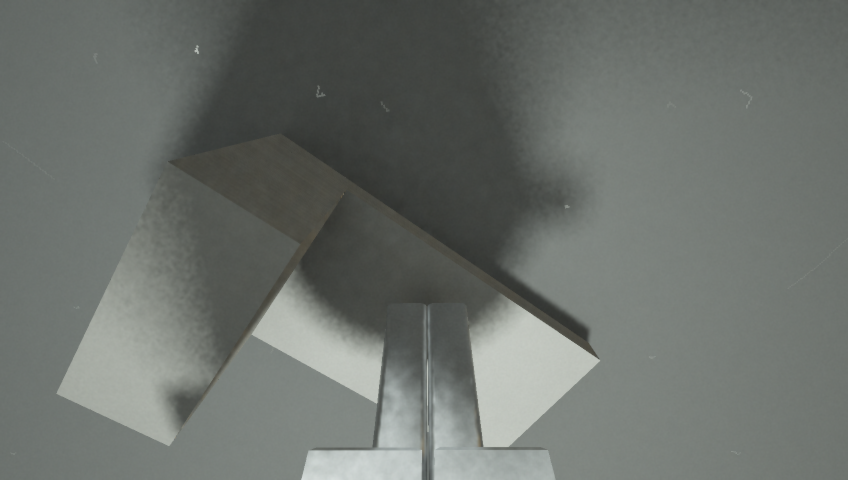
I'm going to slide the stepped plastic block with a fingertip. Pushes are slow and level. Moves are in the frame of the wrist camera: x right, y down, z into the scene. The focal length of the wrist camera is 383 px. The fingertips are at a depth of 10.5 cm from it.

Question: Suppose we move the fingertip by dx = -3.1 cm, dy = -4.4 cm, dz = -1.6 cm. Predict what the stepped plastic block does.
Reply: It slides, and turns counterclockwise by about 25° (seen from above).
